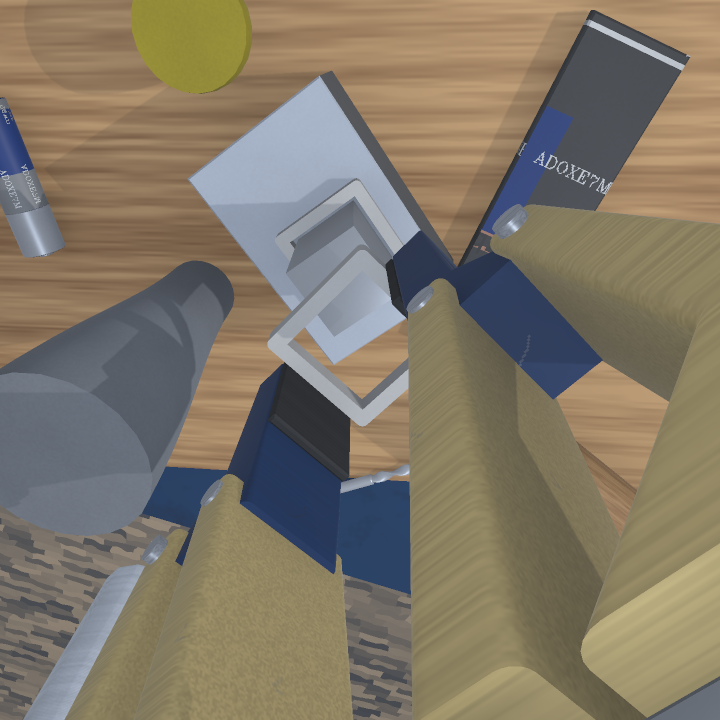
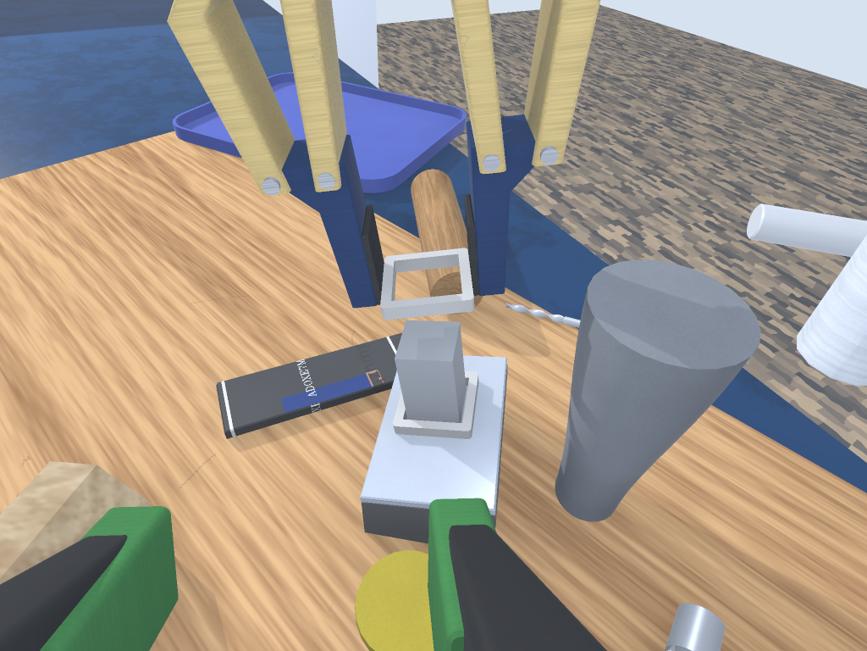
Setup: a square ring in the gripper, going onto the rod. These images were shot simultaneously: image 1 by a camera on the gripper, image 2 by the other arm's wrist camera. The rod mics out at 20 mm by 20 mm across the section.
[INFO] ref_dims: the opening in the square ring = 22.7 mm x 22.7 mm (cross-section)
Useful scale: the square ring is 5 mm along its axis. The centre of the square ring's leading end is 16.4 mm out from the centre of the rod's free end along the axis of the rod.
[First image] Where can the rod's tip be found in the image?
[343, 283]
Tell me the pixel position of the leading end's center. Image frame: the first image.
[361, 334]
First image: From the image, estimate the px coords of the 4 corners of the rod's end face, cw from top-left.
[285, 273], [353, 225], [400, 293], [334, 336]
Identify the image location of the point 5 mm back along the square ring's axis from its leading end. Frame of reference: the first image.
[362, 343]
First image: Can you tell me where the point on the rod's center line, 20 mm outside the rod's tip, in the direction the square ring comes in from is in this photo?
[342, 311]
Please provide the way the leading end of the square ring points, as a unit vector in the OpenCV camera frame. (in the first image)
[-0.02, -0.40, 0.92]
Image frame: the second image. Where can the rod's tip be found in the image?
[428, 339]
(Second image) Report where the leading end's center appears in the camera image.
[428, 288]
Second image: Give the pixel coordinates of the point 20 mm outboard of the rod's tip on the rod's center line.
[421, 294]
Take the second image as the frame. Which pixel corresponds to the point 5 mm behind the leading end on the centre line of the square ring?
[426, 276]
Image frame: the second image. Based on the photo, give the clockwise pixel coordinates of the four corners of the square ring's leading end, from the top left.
[387, 268], [468, 259], [475, 311], [382, 321]
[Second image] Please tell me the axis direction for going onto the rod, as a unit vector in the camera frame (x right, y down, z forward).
[0.10, 0.75, 0.66]
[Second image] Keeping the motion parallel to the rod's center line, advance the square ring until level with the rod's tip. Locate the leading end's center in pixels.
[433, 324]
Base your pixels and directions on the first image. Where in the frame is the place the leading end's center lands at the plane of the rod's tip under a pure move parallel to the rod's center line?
[360, 310]
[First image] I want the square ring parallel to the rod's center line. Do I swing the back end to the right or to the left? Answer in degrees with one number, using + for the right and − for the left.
-1
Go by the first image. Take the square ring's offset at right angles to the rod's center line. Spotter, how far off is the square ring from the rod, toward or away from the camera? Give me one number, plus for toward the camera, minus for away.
-7 mm
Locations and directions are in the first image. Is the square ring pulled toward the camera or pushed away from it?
pushed
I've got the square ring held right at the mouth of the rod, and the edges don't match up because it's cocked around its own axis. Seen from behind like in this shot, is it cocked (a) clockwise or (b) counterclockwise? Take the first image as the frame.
b
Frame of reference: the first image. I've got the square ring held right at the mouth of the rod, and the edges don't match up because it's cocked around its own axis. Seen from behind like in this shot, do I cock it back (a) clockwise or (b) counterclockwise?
a
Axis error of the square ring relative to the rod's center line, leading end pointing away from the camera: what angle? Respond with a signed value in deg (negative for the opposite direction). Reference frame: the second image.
0
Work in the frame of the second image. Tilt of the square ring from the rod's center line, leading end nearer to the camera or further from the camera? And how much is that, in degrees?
0°
